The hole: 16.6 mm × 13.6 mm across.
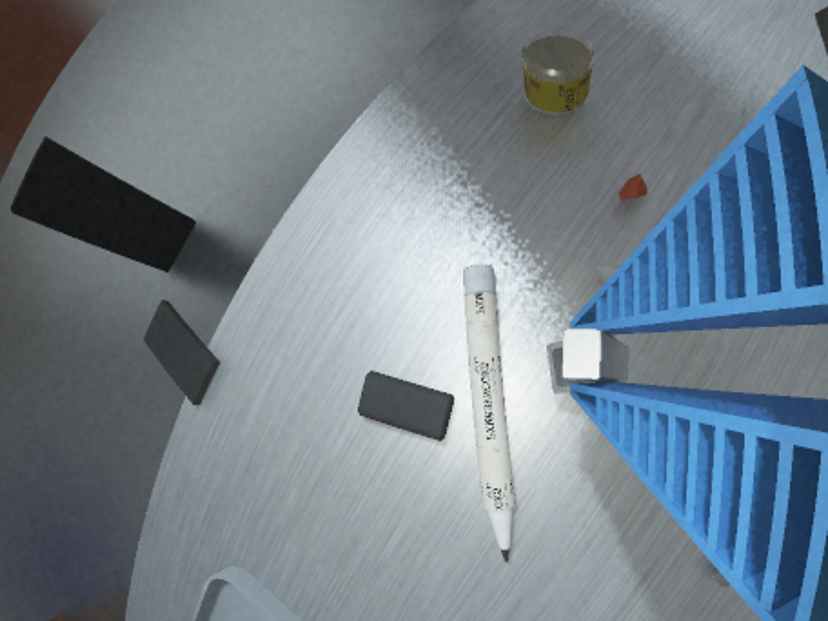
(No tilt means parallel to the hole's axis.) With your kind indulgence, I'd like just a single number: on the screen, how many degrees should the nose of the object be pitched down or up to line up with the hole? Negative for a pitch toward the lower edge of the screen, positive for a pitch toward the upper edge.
+4°
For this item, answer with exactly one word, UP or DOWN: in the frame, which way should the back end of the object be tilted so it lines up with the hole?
DOWN
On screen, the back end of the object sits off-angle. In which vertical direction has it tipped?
Up
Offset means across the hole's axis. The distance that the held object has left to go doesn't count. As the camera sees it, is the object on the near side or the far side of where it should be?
the near side
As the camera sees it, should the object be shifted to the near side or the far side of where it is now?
the far side
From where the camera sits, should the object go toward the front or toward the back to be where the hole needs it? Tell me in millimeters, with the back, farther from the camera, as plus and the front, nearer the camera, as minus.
+25 mm
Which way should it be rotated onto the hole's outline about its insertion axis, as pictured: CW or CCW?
CCW
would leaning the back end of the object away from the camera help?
yes
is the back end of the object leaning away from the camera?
no
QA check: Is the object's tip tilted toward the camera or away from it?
The tip is tilted 15° away from the camera.
